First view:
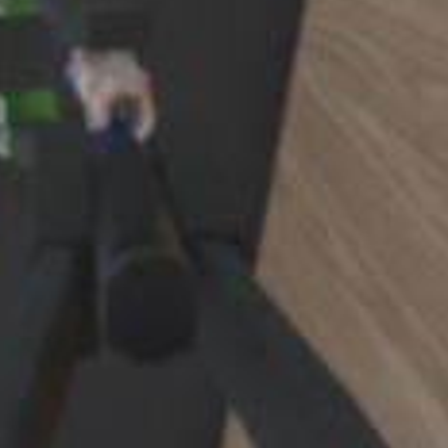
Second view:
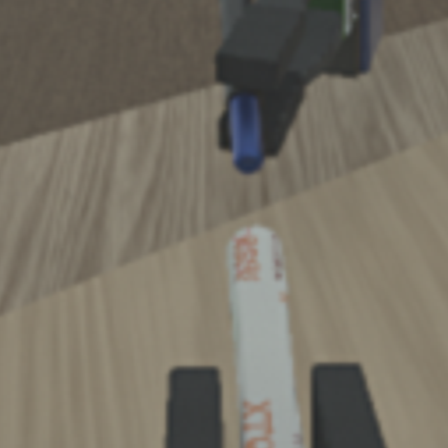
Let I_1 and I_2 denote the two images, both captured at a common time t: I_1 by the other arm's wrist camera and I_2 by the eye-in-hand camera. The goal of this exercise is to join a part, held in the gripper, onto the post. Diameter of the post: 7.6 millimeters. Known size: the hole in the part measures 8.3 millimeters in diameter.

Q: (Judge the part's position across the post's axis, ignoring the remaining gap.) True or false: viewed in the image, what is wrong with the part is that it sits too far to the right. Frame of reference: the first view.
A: True
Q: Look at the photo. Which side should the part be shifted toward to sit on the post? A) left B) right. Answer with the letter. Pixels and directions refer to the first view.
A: A
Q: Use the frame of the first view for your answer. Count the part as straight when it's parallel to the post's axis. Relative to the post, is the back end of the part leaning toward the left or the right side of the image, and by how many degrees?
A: Toward the left side, 2 degrees
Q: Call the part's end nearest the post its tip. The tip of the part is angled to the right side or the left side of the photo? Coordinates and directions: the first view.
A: It is angled to the right side.
